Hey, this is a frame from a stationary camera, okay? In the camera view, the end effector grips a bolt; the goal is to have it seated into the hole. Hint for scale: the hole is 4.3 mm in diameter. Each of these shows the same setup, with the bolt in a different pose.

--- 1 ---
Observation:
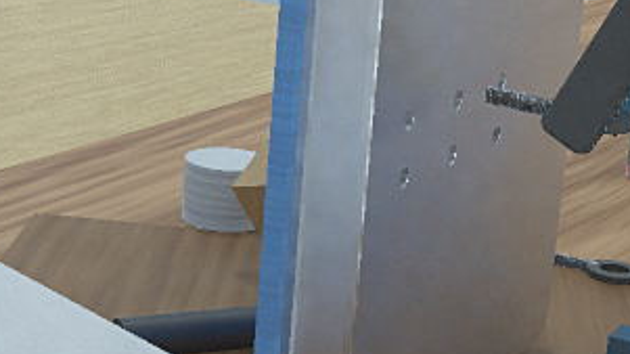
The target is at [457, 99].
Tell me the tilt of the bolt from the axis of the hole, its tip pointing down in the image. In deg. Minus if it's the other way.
-2.1
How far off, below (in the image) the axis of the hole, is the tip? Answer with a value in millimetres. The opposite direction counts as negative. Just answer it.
-2.3

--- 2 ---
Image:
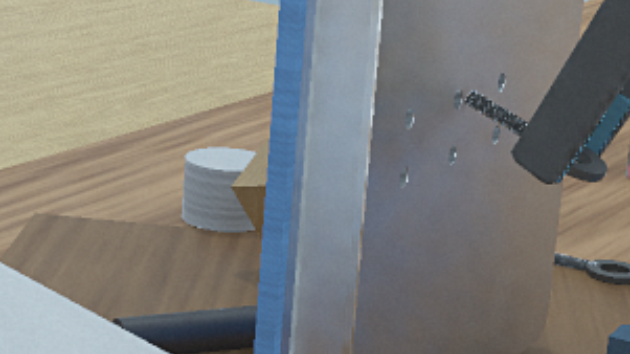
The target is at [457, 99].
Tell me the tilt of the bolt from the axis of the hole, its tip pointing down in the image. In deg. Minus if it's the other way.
-19.9
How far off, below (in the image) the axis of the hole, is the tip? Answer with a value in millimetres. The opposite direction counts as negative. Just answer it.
-1.2
